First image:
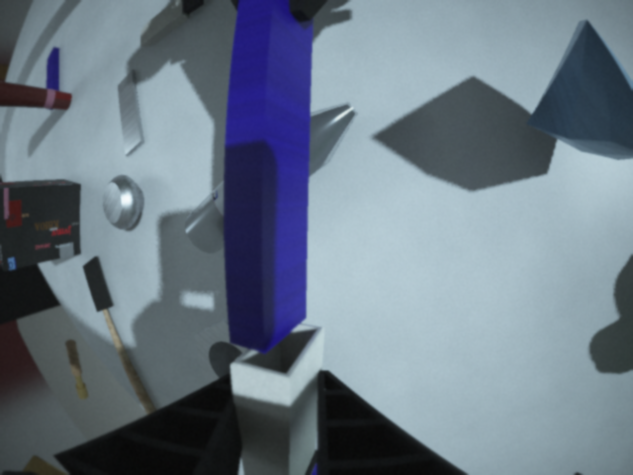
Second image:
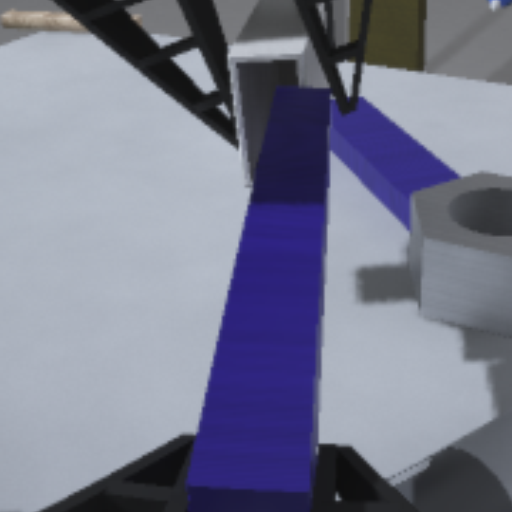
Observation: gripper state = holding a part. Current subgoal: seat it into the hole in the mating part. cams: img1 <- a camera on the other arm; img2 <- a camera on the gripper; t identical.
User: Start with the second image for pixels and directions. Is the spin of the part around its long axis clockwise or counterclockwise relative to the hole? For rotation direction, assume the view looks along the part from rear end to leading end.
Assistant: clockwise
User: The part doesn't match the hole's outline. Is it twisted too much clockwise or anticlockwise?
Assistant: clockwise
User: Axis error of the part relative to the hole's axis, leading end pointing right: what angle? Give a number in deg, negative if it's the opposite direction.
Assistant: -2
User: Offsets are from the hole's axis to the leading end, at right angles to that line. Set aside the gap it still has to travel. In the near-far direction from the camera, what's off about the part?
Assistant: It's too far from the camera.
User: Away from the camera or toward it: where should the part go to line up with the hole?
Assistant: Toward it
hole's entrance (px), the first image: [283, 343]
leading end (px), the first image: [271, 330]
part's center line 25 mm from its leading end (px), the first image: [269, 221]
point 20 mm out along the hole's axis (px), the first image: [285, 252]
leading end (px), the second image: [303, 145]
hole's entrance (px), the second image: [272, 122]
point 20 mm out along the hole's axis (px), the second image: [255, 175]
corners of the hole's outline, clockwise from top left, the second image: [236, 62], [296, 59], [308, 179], [250, 181]
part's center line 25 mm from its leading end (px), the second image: [294, 218]
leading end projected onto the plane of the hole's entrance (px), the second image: [303, 144]
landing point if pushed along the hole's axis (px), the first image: [271, 331]
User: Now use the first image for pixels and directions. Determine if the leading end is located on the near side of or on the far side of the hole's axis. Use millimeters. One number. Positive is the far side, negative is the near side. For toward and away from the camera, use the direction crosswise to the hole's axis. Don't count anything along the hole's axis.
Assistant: +5.6
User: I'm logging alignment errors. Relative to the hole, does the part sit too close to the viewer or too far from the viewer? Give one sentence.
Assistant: It sits too far from the viewer.
